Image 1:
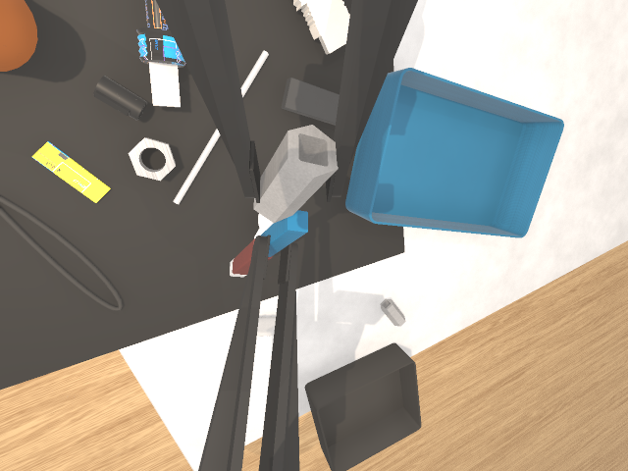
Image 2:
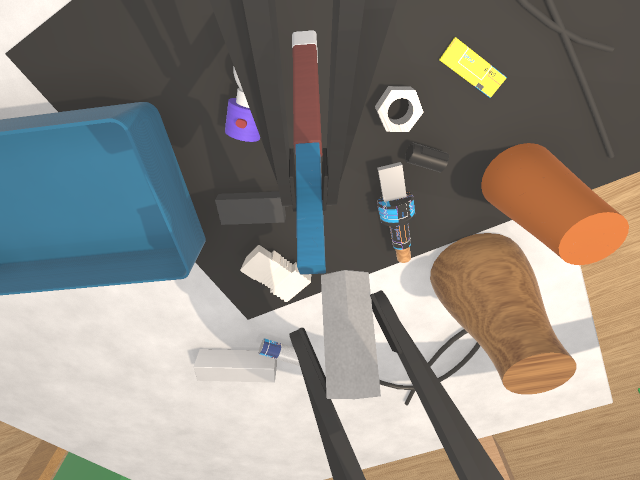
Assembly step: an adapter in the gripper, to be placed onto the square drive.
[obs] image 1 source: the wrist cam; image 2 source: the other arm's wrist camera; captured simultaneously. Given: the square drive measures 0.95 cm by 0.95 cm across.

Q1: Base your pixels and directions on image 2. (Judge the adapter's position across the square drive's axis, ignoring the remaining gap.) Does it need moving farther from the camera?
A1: No.
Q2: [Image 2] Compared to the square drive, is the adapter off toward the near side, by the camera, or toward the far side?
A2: Toward the far side, 6.1 mm.
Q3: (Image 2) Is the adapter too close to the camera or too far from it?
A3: Too far
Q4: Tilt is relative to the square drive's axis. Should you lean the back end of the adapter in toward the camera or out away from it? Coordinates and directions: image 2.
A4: toward
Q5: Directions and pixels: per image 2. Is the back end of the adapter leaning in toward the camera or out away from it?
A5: away
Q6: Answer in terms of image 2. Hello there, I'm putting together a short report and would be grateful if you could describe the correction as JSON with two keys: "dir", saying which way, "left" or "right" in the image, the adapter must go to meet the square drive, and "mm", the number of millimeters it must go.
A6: {"dir": "left", "mm": 11.4}
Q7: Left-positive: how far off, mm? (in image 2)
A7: -11.4 mm
